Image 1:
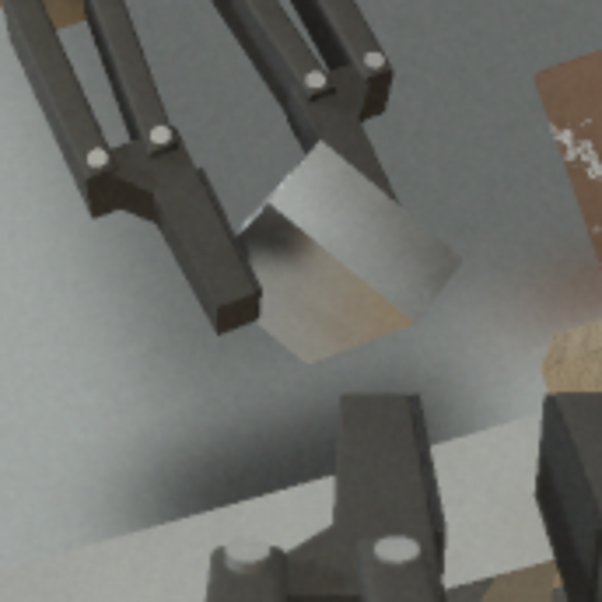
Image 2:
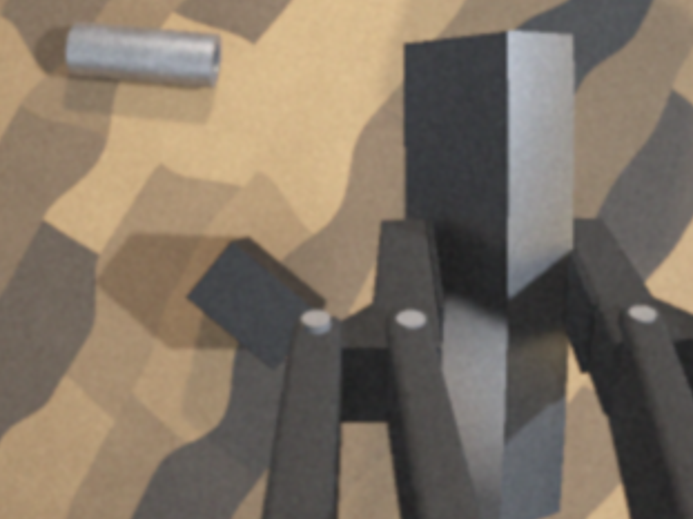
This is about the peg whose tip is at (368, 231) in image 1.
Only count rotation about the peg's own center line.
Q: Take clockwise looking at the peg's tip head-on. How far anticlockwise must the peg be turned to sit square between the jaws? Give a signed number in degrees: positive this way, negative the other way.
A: -29
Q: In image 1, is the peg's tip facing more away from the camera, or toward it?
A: Toward
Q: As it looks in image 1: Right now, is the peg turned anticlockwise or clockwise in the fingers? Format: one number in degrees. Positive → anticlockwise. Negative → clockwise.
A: 29
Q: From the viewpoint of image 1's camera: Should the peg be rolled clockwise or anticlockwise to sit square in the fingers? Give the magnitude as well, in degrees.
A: 29° clockwise
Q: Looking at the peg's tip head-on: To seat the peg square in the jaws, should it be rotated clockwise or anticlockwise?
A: Clockwise
